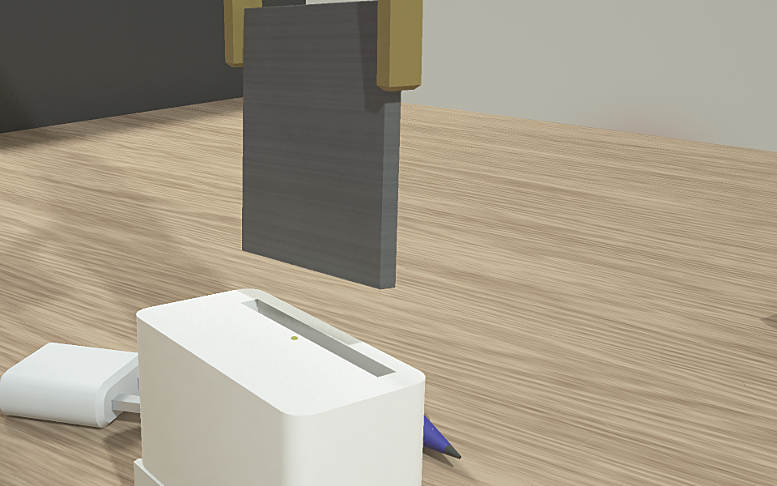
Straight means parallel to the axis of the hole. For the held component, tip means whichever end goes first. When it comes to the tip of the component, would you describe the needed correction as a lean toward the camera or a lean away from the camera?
Away
